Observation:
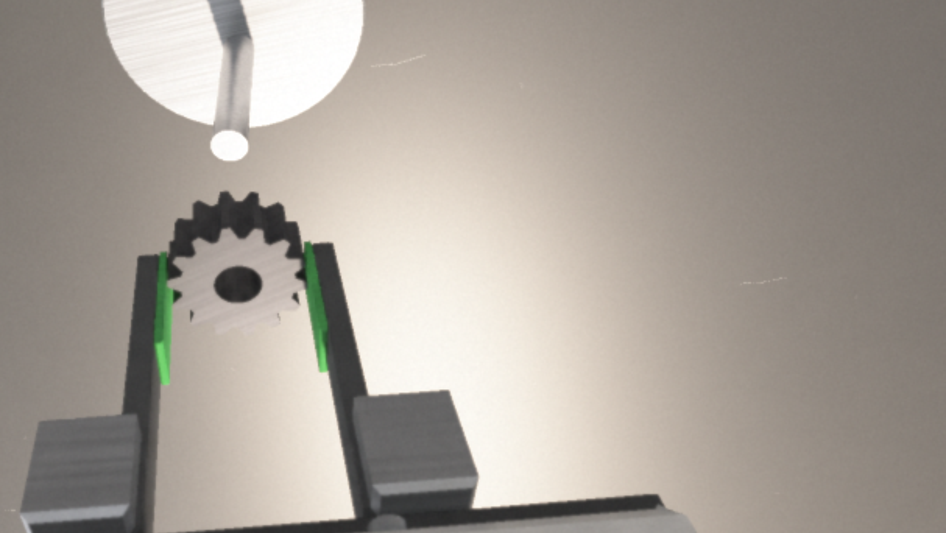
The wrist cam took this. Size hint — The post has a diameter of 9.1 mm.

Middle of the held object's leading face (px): (235, 245)
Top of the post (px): (229, 146)
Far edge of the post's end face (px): (228, 160)
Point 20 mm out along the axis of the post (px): (224, 200)
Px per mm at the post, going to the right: 4.1
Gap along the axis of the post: 36.0 mm
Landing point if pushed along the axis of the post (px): (243, 141)
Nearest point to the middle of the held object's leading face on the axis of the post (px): (219, 250)
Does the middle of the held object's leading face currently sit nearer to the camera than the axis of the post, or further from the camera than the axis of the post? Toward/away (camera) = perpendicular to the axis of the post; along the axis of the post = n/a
Nearer
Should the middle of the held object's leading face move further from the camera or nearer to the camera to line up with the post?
Further
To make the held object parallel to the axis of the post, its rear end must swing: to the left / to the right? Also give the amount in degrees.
Left, 4.8°
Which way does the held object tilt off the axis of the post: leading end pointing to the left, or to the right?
Left
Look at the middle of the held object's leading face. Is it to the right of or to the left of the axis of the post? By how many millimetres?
Right, 3.4 mm
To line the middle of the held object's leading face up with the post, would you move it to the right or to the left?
Left
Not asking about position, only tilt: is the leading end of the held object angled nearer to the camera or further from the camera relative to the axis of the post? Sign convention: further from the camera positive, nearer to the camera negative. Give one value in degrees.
8.3
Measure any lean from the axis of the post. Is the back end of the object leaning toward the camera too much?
Yes
